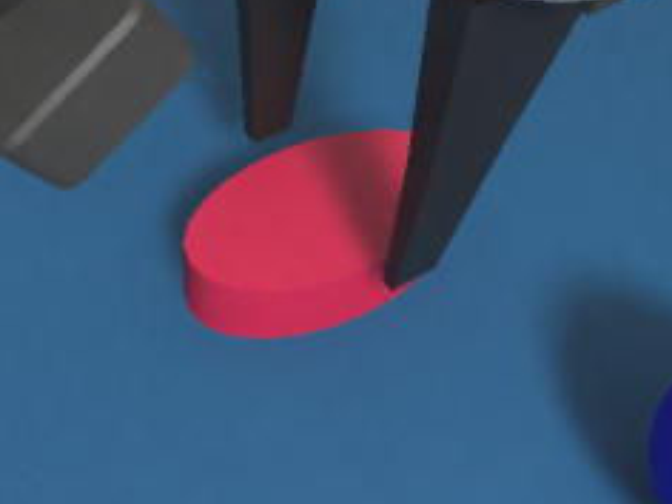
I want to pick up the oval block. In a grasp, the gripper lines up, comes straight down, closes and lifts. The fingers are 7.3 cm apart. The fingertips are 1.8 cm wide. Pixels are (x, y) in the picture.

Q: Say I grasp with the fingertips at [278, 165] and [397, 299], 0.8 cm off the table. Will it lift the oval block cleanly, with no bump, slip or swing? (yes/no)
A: yes
